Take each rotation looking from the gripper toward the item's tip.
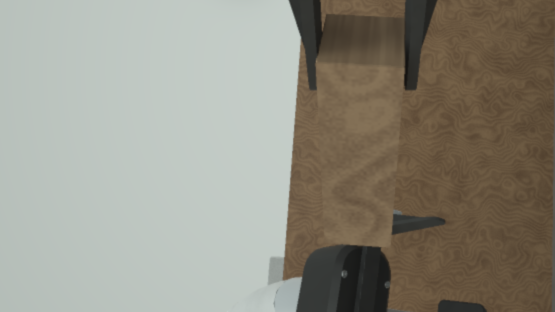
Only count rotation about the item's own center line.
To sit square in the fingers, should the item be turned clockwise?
no
